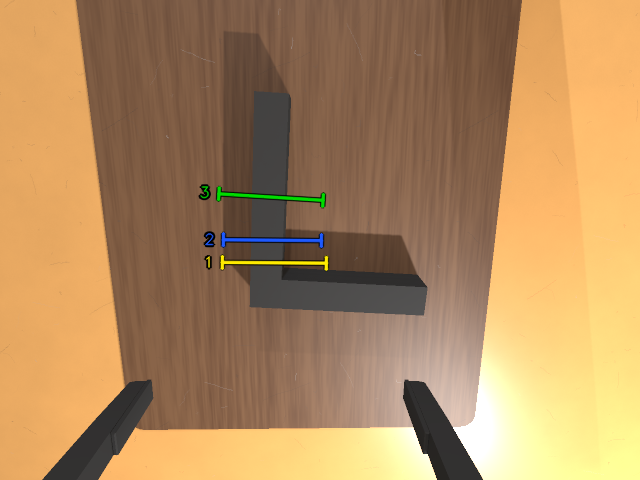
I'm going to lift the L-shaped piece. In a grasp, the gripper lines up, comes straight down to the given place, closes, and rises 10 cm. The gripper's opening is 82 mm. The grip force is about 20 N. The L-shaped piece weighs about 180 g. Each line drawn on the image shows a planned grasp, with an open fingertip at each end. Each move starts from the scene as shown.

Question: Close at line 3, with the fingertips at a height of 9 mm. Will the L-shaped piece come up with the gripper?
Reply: Yes.

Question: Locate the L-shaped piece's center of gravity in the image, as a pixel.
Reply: (305, 241)

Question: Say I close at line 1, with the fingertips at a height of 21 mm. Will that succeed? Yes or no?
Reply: Yes
